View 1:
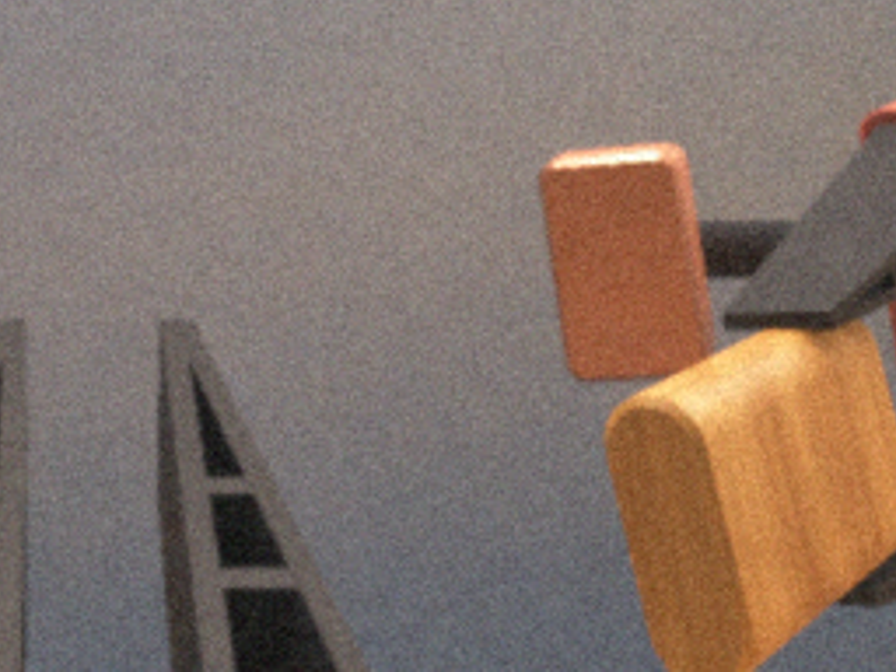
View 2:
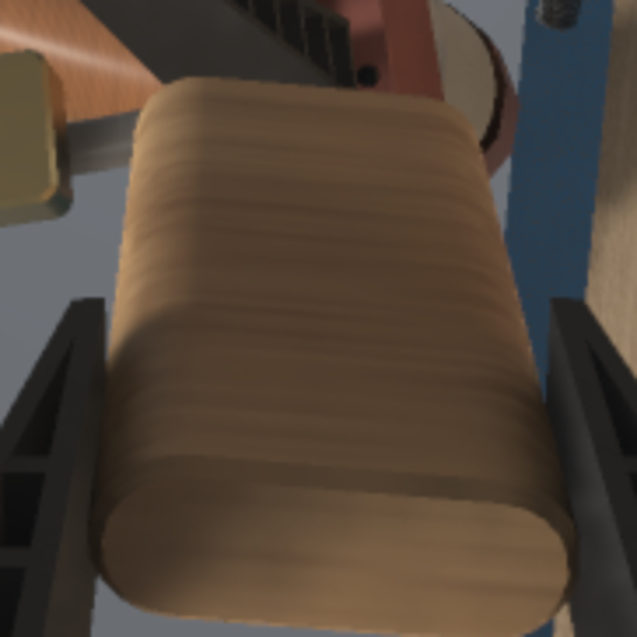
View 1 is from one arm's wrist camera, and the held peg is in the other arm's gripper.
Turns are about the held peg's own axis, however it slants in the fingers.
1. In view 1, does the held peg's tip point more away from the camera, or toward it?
toward

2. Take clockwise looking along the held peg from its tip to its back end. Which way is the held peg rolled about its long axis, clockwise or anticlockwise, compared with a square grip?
anticlockwise

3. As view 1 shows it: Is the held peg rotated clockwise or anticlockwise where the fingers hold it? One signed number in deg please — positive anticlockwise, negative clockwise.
+6.0

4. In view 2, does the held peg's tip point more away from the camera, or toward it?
away

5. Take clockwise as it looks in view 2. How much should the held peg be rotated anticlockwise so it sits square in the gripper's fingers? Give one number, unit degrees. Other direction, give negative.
+6.0
